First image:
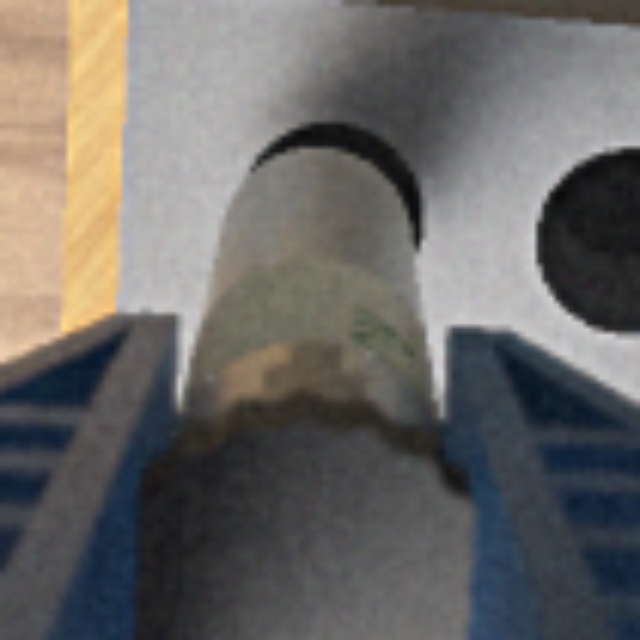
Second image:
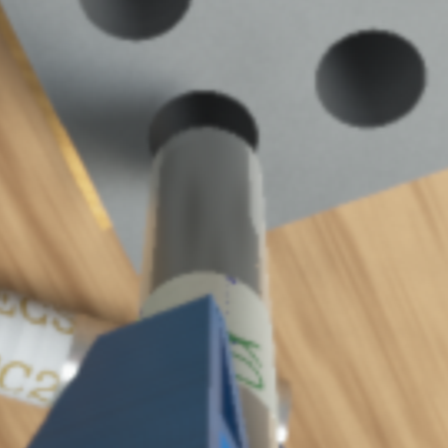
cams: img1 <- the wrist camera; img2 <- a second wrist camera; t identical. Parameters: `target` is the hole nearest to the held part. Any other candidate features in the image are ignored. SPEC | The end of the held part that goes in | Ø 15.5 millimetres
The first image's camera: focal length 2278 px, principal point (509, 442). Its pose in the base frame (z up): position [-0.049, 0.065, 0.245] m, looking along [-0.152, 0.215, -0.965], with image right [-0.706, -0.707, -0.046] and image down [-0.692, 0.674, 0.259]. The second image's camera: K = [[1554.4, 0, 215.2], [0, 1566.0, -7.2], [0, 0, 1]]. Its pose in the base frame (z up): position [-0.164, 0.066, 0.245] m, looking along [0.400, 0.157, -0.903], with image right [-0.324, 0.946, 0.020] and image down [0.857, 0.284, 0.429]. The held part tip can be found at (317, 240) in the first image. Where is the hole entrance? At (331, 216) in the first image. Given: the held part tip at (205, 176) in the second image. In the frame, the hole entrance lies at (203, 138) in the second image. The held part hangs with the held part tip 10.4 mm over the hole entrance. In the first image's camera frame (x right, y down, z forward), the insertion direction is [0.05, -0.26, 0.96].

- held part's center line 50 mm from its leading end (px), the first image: (310, 412)
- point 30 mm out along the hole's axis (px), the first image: (282, 283)
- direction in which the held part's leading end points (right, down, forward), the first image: [-0.07, -0.29, 0.95]
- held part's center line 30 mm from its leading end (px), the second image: (204, 282)
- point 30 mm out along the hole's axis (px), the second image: (206, 259)
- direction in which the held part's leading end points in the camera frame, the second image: [0.00, -0.32, 0.95]
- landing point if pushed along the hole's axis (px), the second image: (204, 137)
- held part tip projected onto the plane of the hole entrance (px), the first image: (332, 218)
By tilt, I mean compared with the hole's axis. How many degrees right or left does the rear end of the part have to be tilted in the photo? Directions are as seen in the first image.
7° left.
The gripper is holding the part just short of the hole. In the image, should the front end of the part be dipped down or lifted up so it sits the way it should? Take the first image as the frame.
down
